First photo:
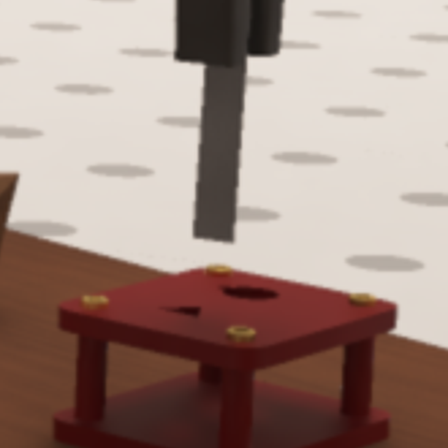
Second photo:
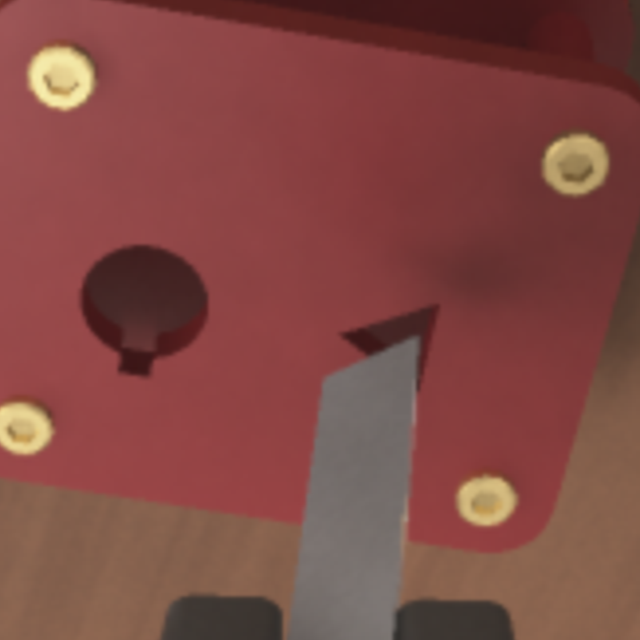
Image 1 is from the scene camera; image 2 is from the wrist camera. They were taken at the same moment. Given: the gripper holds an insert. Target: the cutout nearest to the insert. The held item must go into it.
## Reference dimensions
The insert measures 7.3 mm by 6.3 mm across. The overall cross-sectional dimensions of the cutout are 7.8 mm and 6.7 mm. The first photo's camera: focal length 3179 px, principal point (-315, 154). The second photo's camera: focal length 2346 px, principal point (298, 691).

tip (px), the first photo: (218, 239)
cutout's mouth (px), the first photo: (185, 310)
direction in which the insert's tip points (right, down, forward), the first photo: [-0.05, 0.99, 0.13]
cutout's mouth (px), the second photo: (399, 344)
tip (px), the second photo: (385, 380)
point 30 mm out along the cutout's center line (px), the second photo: (403, 593)
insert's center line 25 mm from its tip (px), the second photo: (362, 608)
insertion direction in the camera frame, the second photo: [0.02, -0.63, 0.77]
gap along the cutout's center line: 12.2 mm
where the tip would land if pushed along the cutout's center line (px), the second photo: (385, 289)
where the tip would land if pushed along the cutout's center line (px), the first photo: (214, 313)
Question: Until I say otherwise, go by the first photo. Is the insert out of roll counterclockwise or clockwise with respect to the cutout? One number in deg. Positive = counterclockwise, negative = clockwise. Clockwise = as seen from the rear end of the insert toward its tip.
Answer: 9.5
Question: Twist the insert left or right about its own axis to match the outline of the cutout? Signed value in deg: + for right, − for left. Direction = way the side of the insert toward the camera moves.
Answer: -9.5
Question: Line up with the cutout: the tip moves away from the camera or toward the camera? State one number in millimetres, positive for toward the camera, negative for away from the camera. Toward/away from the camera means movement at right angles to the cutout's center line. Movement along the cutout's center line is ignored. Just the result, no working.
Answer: -0.8
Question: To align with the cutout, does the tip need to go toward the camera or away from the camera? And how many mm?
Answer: away, 0.8 mm
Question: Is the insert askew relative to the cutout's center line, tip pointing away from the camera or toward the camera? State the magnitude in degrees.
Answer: toward, 3.4 degrees
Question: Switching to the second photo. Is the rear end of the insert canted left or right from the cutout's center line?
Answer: left
